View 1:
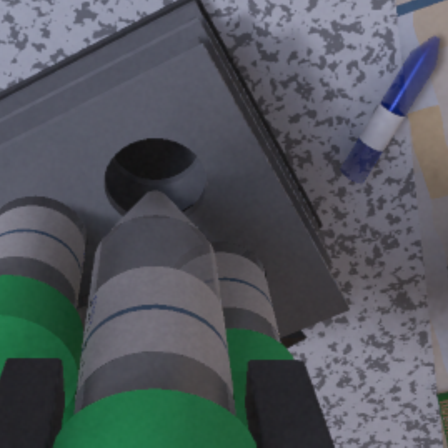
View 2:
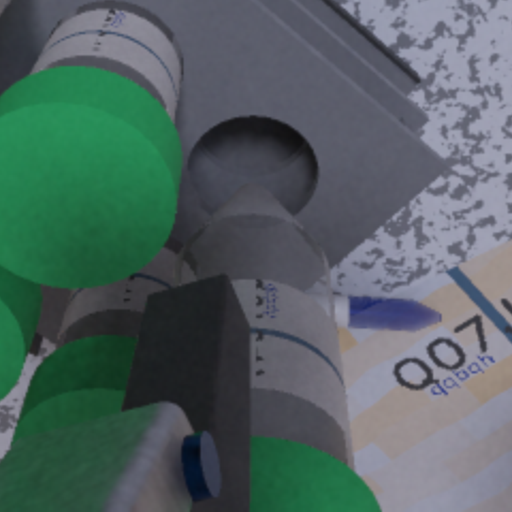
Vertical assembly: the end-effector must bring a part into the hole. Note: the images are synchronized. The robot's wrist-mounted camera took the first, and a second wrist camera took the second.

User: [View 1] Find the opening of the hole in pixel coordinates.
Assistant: (155, 183)
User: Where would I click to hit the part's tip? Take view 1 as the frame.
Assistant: (155, 202)
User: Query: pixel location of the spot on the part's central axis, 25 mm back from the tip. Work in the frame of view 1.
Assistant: (155, 273)
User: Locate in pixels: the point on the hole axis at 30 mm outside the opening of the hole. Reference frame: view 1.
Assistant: (155, 263)
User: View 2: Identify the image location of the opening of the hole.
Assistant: (252, 173)
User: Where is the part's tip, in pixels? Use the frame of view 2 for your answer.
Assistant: (252, 197)
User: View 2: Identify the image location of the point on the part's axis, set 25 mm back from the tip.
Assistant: (251, 288)
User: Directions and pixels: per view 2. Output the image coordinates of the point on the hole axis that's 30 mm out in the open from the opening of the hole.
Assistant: (252, 276)
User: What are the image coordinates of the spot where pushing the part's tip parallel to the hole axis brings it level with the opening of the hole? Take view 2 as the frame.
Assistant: (252, 173)
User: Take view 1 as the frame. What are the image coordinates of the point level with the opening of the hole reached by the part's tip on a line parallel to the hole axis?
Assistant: (155, 183)
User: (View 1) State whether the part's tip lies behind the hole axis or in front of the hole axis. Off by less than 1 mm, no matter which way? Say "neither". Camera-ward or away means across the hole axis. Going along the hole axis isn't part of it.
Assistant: neither
